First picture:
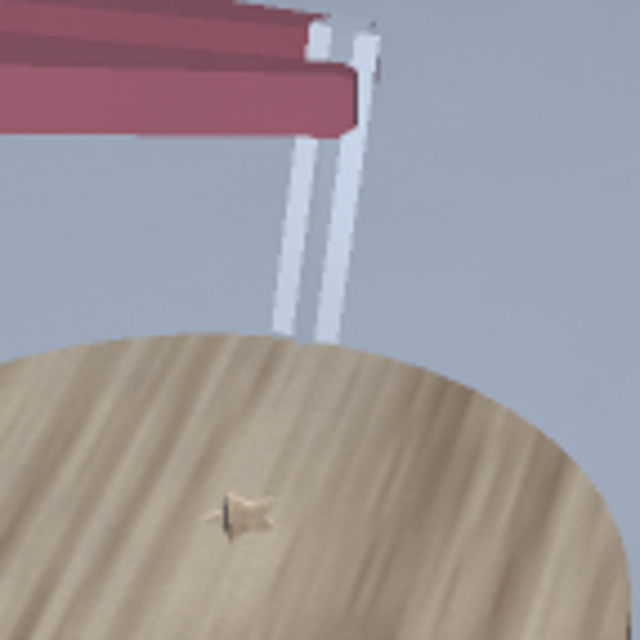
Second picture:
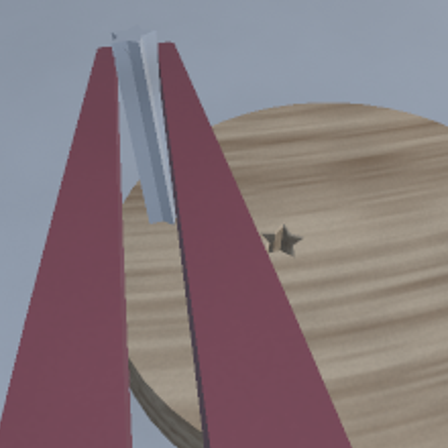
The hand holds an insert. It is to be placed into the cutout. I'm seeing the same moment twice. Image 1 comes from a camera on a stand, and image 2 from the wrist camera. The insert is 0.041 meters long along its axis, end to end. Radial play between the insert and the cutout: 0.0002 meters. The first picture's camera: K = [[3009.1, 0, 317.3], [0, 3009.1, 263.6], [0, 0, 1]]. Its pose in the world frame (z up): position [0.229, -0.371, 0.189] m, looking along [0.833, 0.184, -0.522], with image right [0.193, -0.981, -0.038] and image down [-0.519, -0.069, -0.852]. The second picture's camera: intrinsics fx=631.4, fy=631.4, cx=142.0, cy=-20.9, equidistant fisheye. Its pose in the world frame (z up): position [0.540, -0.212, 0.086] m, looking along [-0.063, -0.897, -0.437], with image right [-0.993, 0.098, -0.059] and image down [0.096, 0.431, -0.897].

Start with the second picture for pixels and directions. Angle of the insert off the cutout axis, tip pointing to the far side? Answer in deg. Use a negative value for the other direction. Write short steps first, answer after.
Tip at [166, 213]
30 mm back along its center line: [141, 89]
If it were straight, that would be at [159, 98]
The difference has a component of 11.4 px to the far side
At about 3.34 px/mm, that's 11.4 / 3.34 = 3.4 mm
Its rear end leans asin(3.4 / 30) = 7° that way, so its tip points to the near side
Answer: -7

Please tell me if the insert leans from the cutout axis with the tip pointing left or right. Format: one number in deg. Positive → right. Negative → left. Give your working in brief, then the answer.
Tip at [166, 213]
30 mm back along its center line: [141, 89]
If it were straight, that would be at [159, 98]
The difference has a component of 20.7 px left
At about 5.51 px/mm, that's 20.7 / 5.51 = 3.8 mm
Its rear end leans asin(3.8 / 30) = 7° that way, so its tip points right
Answer: +7

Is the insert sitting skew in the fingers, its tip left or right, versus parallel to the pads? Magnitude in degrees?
right, 6°
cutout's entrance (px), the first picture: [241, 515]
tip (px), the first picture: [306, 331]
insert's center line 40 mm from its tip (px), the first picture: [346, 33]
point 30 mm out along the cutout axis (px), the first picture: [227, 300]
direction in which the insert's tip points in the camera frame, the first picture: [-0.12, 0.88, 0.46]
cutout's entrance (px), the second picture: [281, 240]
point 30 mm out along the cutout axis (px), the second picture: [293, 137]
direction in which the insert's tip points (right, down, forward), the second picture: [0.17, 0.93, 0.31]
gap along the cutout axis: 10.5 mm
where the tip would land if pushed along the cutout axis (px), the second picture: [167, 245]
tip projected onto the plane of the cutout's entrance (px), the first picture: [310, 402]

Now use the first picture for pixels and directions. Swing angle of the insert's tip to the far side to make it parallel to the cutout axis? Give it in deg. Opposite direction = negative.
+4
